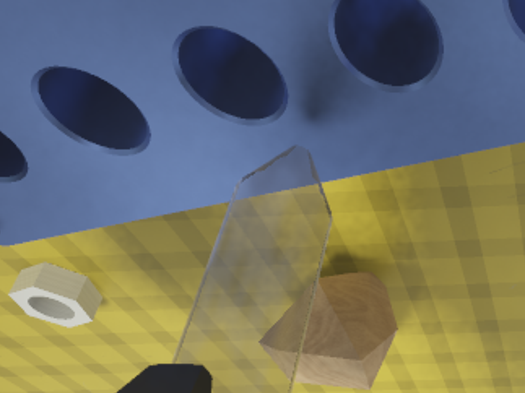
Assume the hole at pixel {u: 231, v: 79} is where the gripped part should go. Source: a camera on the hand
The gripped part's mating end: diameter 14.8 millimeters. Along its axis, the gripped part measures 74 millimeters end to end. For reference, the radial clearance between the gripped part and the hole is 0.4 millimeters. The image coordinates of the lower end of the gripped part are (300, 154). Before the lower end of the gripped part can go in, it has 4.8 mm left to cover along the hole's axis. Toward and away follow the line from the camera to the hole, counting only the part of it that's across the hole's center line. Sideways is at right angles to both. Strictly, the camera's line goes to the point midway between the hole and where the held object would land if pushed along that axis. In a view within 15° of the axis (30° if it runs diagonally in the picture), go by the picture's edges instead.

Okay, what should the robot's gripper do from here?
Swing the gripped part's back end 2° further from the camera, pivoting on its tip. Move the gripped part 13 mm to the left and 4 mm nearer to the camera. Then guide it straight in.
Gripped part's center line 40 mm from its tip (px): (244, 344)
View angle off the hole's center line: 41°
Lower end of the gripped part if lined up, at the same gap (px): (224, 99)
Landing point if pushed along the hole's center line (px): (305, 135)
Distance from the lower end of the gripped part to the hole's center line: 13 mm
